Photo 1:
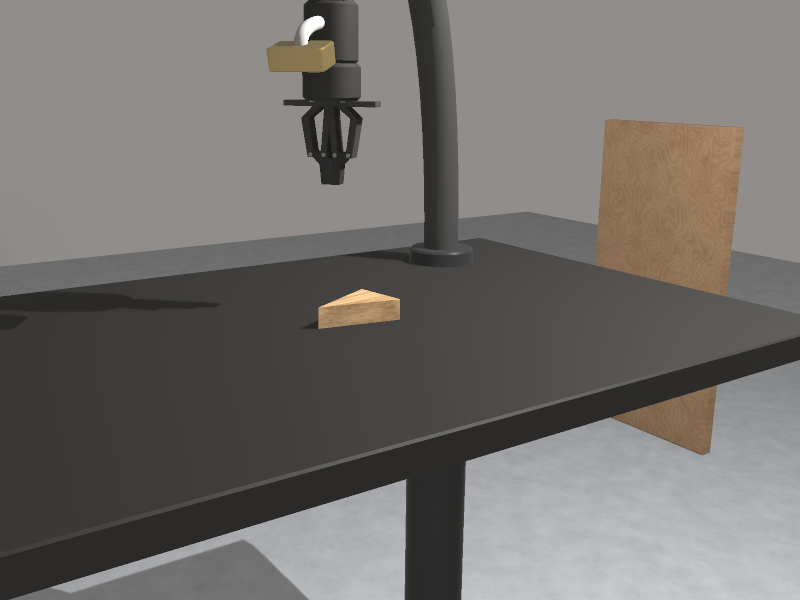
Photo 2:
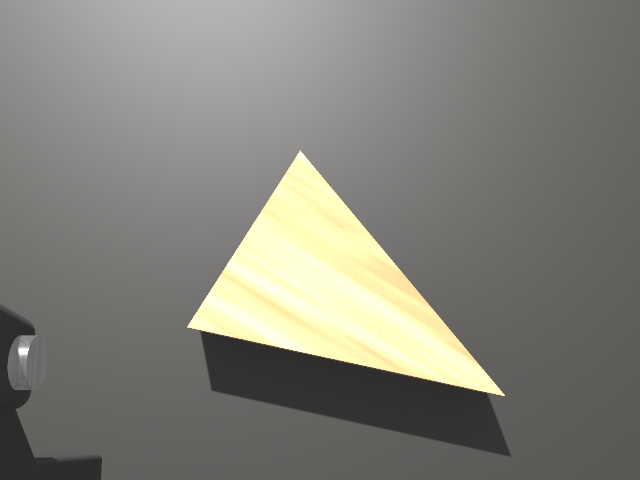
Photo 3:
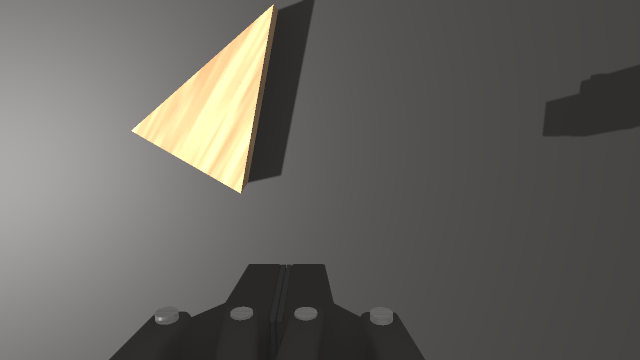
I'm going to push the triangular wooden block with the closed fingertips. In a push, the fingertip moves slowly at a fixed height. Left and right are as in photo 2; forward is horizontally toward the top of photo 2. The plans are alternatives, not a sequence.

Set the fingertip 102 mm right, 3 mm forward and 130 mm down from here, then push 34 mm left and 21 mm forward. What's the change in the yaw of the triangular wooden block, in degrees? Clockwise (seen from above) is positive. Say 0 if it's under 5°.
0

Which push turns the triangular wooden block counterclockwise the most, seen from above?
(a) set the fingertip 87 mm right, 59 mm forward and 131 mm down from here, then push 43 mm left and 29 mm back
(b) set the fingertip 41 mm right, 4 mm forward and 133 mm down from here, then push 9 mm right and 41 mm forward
(b)

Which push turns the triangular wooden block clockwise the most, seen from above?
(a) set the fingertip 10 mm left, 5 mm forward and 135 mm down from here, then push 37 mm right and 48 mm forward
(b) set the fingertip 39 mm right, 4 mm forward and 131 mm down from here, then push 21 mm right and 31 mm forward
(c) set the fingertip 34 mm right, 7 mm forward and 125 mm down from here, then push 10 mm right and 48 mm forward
(a)
